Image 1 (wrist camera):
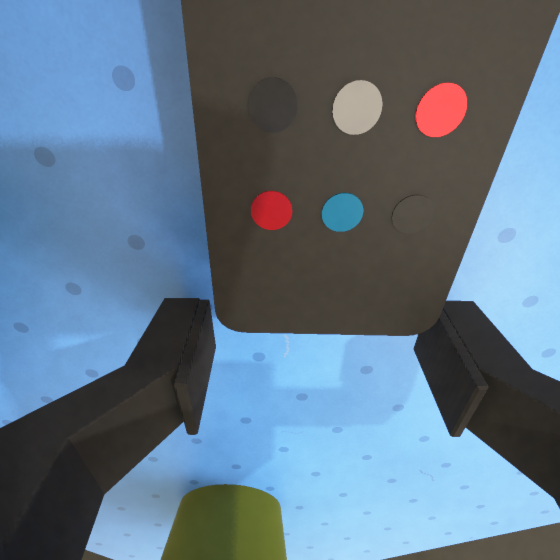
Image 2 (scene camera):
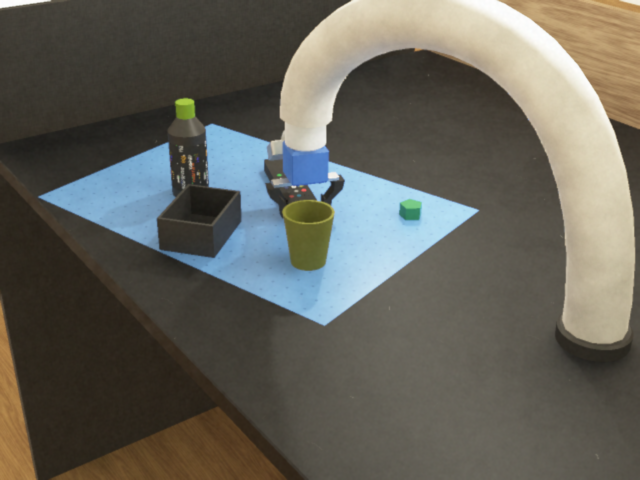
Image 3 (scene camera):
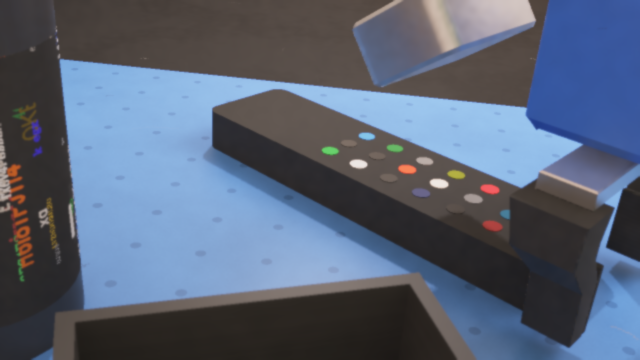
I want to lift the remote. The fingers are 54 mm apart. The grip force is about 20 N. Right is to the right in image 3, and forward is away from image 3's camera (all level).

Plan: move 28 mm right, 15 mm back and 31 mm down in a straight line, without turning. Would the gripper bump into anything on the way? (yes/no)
yes
